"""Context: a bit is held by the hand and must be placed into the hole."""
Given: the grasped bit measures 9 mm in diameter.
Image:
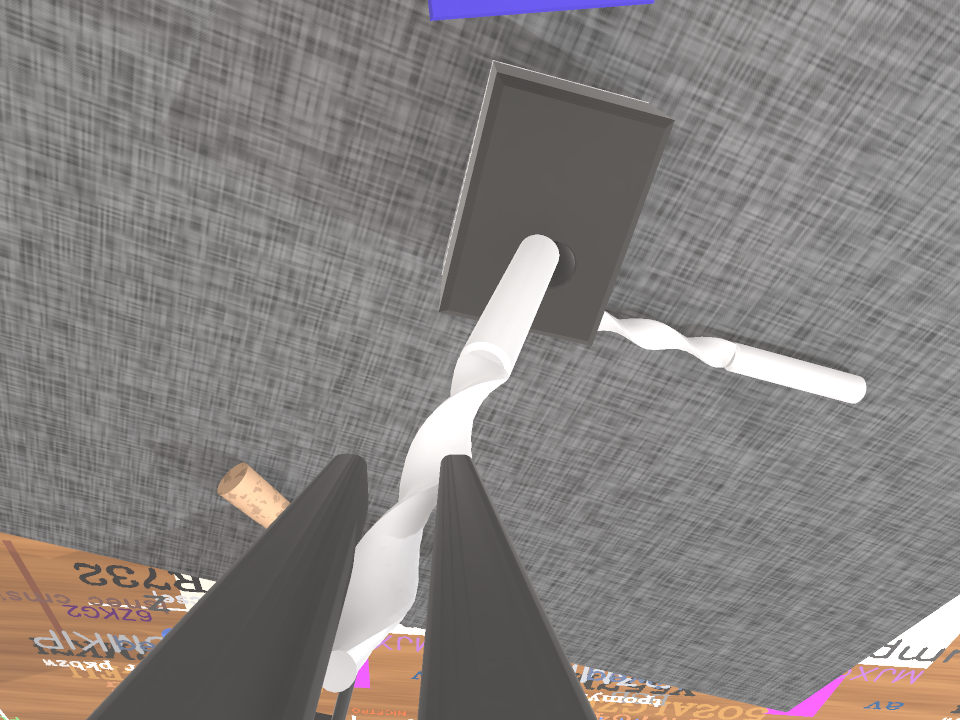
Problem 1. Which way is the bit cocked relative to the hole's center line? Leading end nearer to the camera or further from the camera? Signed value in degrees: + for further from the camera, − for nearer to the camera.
-1

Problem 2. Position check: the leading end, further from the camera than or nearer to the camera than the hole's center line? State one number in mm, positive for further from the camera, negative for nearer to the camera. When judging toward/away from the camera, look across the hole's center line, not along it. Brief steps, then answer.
Leading end at (539, 252), hole at (550, 265)
Gap along the axis ≈ 8.3 mm
Pushed straight in, it lands at (536, 240)
Its miss has a component of 28.0 px nearer to the camera
Scale that way ≈ 4.1 px/mm
Offset = 28.0 / 4.1 = 6.8 mm
Answer: -6.8

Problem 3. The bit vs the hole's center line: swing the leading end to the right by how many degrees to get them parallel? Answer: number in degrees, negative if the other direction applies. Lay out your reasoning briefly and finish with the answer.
Leading end at (539, 252)
50 mm back along its center line: (475, 384)
If it were straight, that would be at (568, 361)
The difference has a component of 96.4 px to the left
At about 6.37 px/mm, that's 96.4 / 6.37 = 15.1 mm
Its back end leans asin(15.1 / 50) = 18° that way, so its leading end points to the right
Answer: -18

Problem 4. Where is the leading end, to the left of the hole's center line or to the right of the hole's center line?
left
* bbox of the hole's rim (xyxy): [525, 241, 574, 287]
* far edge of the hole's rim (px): (556, 287)
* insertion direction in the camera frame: [-0.01, -0.47, 0.88]
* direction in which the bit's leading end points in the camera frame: [0.27, -0.55, 0.79]
